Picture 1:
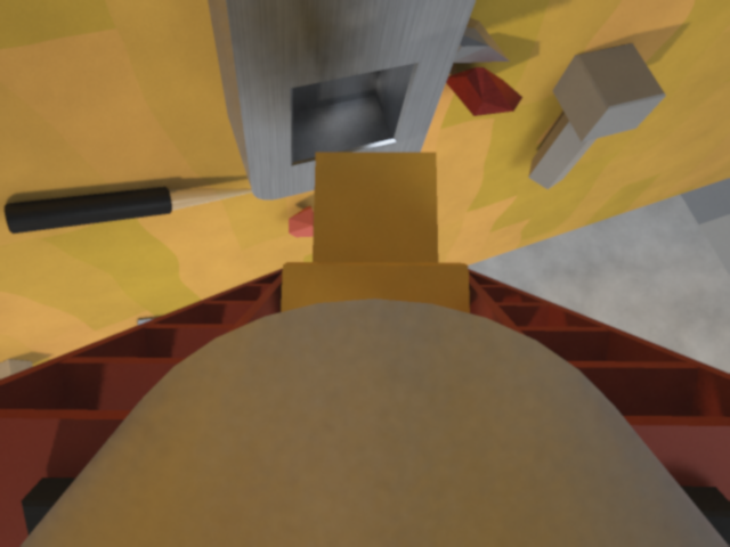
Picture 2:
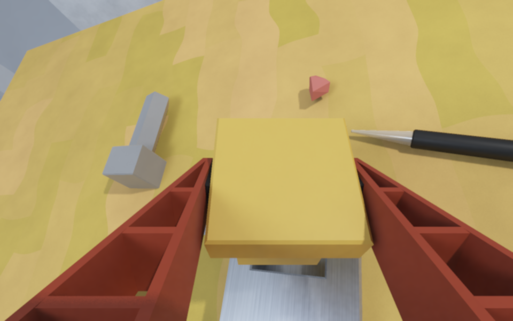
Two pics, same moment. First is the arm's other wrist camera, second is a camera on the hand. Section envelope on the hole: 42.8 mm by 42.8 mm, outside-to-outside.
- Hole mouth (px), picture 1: (350, 118)
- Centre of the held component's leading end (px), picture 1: (375, 175)
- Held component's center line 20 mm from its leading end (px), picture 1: (375, 231)
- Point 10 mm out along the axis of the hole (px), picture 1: (359, 140)
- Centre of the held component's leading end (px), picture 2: (276, 226)
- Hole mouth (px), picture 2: (289, 234)
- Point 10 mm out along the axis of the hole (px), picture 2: (284, 230)
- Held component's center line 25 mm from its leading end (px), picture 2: (279, 205)
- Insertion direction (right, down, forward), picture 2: [0.34, 0.43, 0.83]
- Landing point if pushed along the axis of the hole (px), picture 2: (288, 237)
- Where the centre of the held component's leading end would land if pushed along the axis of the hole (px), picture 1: (350, 114)
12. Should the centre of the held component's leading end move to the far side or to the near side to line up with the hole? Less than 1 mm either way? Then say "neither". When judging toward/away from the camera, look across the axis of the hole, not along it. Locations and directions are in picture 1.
Far side
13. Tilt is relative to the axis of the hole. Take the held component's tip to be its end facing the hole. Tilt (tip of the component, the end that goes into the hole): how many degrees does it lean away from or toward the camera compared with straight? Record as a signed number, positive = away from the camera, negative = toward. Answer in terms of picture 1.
-3°
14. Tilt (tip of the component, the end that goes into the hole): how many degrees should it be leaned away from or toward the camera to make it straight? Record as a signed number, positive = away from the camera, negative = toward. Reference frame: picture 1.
3°
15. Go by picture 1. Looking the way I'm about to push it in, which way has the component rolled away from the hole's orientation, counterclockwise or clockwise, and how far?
Counterclockwise, 9°.
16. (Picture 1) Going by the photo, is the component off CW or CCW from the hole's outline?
It's off 9° CCW.
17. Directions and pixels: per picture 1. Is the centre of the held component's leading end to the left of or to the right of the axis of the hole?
Right
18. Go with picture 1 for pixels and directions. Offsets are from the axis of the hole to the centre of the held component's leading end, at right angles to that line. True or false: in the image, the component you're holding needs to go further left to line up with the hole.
True
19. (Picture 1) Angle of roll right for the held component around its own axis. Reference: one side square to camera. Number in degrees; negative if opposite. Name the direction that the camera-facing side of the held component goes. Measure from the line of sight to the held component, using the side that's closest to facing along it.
0
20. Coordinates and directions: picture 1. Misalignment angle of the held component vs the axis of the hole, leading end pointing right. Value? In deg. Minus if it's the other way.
+21
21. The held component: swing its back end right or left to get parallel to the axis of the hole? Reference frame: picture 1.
Right
